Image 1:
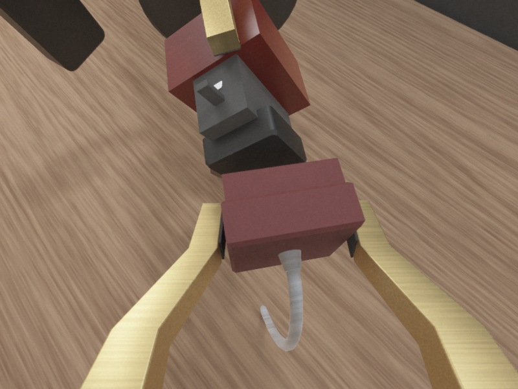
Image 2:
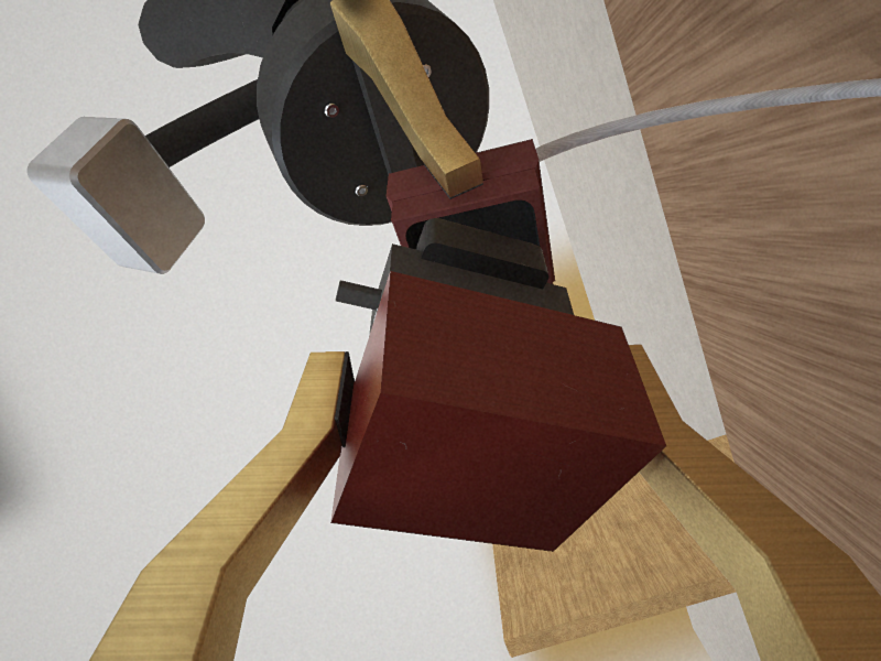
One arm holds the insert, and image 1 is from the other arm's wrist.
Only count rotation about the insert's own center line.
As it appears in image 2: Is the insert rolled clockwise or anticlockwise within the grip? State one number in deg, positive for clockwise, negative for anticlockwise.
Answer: +19
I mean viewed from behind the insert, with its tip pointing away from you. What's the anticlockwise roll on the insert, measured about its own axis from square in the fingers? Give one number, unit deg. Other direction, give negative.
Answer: -19
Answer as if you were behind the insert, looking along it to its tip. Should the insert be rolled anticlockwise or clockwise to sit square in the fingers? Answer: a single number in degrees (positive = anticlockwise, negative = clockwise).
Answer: +19
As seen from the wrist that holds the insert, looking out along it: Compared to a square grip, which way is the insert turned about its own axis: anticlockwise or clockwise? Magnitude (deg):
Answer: clockwise, 19°
